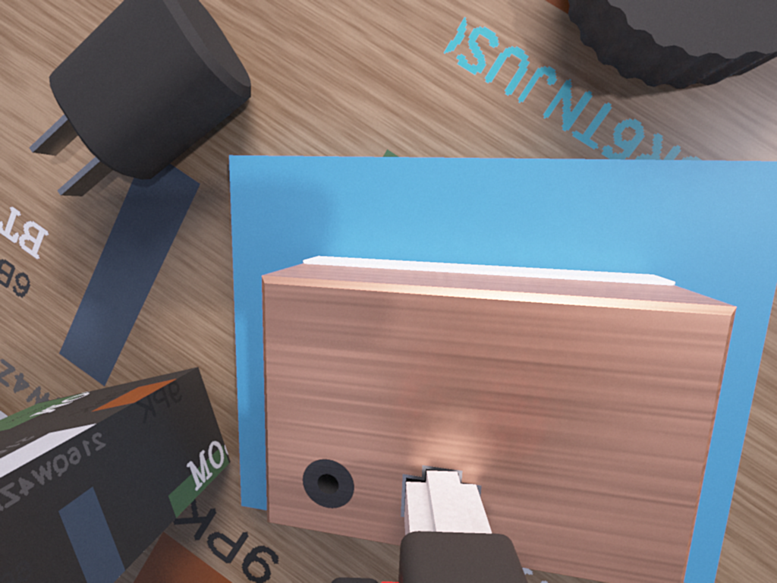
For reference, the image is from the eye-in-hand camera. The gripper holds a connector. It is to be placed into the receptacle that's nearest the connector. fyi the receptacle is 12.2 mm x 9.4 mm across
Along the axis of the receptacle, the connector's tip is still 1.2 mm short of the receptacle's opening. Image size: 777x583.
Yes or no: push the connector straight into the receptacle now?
No. Swing the connector's tail end 11 degrees to the left, pivoting on its tip. Shift the connector 1.1 mm away from the viewer. Then guide it straight in.
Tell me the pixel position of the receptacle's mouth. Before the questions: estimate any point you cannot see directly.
(440, 501)
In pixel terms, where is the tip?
(439, 500)
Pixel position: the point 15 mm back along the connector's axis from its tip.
(453, 575)
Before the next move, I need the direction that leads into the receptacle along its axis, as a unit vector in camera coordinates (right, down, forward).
[0.19, -0.18, 0.97]
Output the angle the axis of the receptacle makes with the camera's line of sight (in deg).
37 degrees
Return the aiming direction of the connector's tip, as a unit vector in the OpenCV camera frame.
[-0.01, -0.18, 0.98]
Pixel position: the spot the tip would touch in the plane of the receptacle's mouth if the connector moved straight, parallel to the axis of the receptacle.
(440, 495)
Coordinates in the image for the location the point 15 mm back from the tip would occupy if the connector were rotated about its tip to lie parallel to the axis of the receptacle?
(431, 573)
